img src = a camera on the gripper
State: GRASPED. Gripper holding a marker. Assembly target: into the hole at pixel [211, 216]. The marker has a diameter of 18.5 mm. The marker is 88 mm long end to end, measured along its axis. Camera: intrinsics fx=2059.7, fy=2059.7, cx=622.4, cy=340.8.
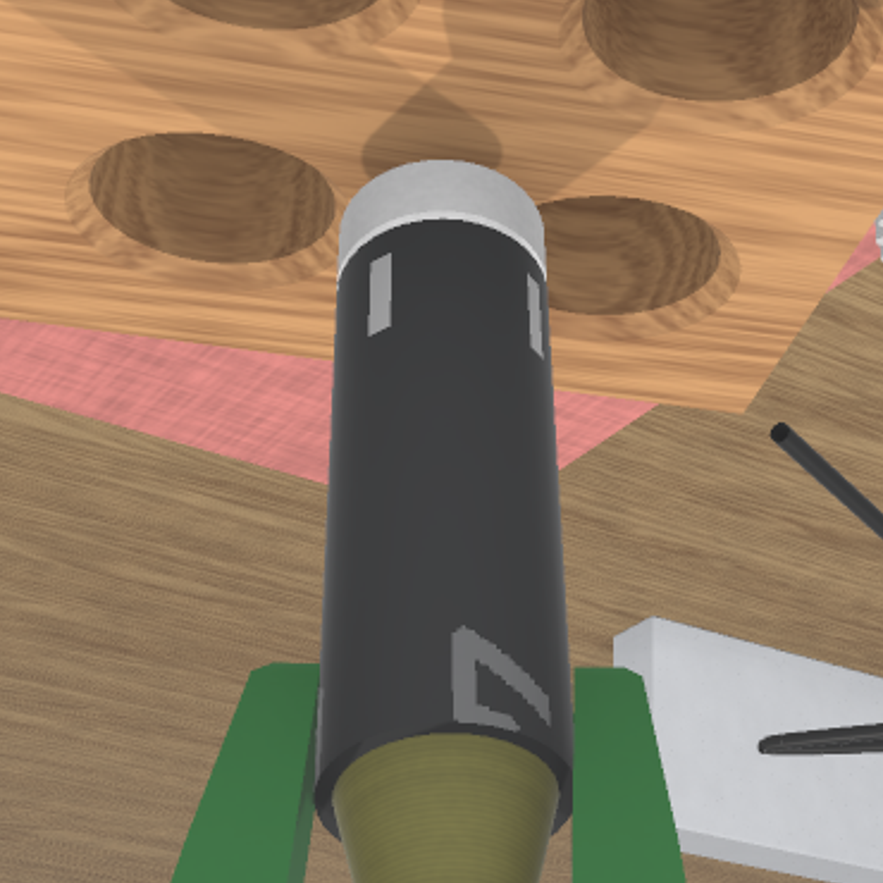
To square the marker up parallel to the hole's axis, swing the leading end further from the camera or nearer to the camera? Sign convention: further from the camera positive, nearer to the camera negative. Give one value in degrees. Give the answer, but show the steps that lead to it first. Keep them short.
If it were straight, the marker would be seen about 57° from end-on
It's seen about 42° from end-on
Its back end leans 57 - 42 = 15° nearer to the camera, so its leading end points further from the camera
Final answer: -15

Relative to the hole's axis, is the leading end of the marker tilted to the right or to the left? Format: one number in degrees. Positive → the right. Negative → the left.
-1

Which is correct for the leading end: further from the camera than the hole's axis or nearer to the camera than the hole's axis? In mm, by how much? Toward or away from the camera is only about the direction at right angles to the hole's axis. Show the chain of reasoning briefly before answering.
Leading end at (442, 231), hole at (211, 216)
Gap along the axis ≈ 6.3 mm
Pushed straight in, it lands at (445, 174)
Its miss has a component of 64.7 px nearer to the camera
Scale that way ≈ 5.91 px/mm
Offset = 64.7 / 5.91 = 10.9 mm
Final answer: 10.9 mm nearer
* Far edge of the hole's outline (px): (211, 279)
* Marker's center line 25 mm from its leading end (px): (443, 433)
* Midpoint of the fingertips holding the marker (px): (449, 692)
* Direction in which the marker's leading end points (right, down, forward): [-0.07, -0.70, 0.71]
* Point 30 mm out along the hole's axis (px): (176, 501)
